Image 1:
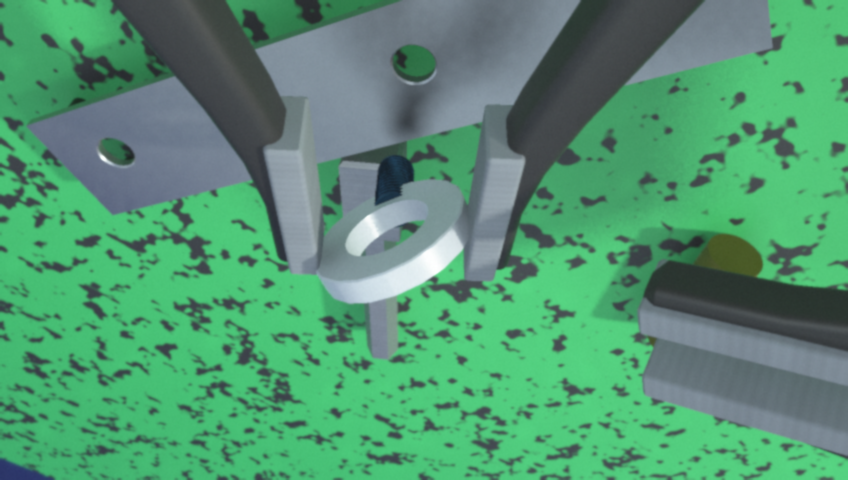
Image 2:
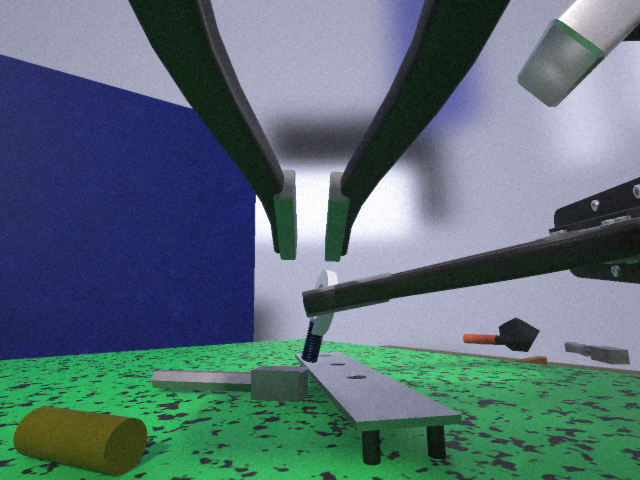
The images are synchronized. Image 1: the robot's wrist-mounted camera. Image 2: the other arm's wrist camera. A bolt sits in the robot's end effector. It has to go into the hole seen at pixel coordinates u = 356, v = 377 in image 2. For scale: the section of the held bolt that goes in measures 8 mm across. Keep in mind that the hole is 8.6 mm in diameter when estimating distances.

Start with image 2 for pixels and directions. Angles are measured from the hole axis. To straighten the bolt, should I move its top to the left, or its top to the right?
Top to the left

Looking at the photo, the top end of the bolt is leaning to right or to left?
right

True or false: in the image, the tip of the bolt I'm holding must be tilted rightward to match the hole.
True

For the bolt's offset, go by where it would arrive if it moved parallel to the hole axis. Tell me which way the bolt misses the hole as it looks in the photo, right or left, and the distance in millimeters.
Left, 21.2 millimeters

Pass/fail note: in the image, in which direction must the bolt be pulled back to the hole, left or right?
Right

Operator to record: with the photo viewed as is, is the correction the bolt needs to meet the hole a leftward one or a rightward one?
Rightward

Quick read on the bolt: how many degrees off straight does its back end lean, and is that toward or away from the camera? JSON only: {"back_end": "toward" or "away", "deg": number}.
{"back_end": "toward", "deg": 10}

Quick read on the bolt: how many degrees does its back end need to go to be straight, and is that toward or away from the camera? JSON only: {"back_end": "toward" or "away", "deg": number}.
{"back_end": "away", "deg": 10}

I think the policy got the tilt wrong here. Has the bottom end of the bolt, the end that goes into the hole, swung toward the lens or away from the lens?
away

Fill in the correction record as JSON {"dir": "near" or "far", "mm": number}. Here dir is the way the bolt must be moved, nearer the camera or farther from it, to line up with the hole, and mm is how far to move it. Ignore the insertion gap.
{"dir": "near", "mm": 7.5}
